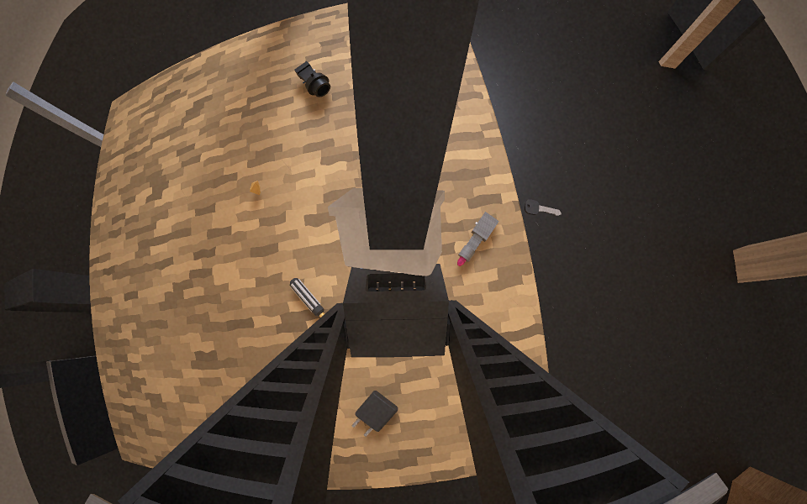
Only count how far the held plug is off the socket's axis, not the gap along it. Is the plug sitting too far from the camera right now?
No

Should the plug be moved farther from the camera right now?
Yes

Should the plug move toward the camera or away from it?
away

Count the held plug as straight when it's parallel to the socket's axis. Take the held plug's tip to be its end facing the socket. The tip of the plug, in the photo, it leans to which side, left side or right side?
right

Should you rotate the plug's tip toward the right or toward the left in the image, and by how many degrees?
Toward the left, 4°

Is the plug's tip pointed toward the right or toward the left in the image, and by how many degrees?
Toward the right, 4°

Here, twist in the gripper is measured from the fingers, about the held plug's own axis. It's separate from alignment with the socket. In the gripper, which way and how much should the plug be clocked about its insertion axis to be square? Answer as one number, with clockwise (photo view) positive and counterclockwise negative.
-25°

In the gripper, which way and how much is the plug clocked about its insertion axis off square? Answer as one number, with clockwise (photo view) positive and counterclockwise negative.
25°

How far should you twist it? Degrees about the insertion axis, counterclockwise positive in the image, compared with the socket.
+21

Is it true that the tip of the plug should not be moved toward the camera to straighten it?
No
